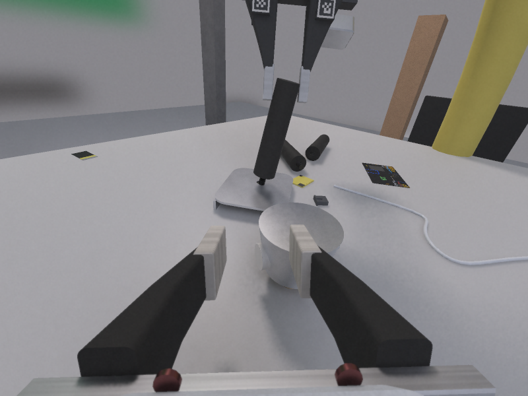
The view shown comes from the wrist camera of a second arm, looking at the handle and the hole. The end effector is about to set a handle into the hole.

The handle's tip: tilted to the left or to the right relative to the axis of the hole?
left

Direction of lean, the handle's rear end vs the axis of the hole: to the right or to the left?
right

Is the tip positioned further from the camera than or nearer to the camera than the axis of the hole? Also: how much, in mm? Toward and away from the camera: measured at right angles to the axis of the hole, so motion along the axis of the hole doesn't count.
Hard to tell from this view: somewhere between 8.0 mm nearer and 4.0 mm further. A closer look or another angle would help.

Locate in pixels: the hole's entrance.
[260, 182]

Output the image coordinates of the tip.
[261, 184]

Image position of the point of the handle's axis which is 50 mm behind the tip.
[271, 146]

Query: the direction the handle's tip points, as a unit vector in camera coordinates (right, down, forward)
[-0.23, 0.83, 0.51]

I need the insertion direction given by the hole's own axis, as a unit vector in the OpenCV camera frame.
[-0.07, 0.86, 0.51]

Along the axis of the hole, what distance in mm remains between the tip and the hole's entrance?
0.7 mm

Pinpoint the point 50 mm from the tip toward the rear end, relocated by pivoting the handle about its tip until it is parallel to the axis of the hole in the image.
[264, 145]

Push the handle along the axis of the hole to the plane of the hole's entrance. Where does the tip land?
[261, 184]
